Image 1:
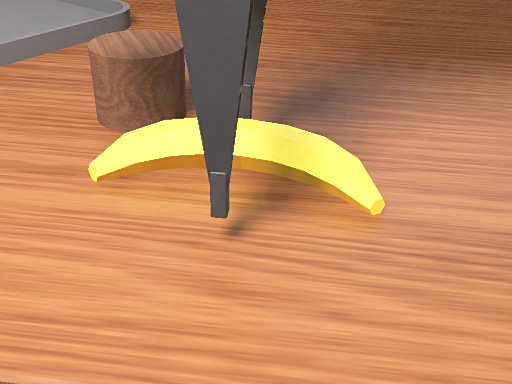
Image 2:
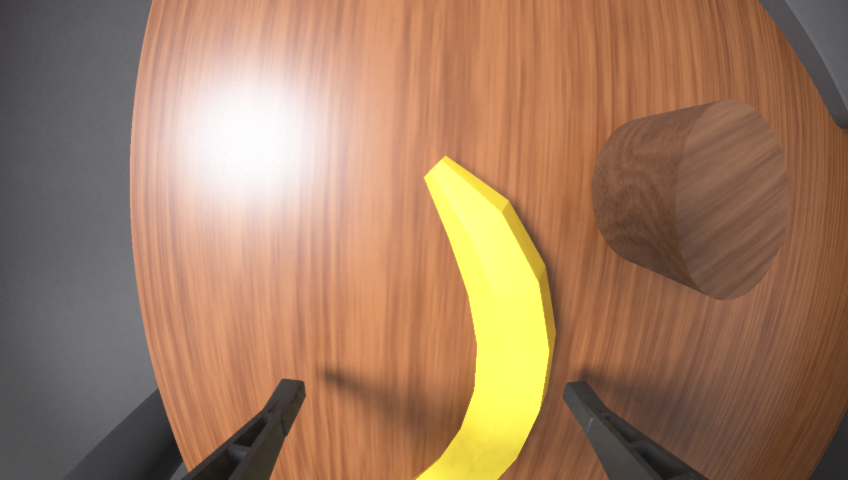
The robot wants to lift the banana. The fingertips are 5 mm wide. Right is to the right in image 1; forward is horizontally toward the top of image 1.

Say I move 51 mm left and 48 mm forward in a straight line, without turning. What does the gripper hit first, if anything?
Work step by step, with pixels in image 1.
Path of the gripper's tip: [234, 159] to [152, 119]
Height above the table: 18 mm to 18 mm
After 51 mm, a finger hits the wooden cylinder at [181, 47].
Answer: The wooden cylinder
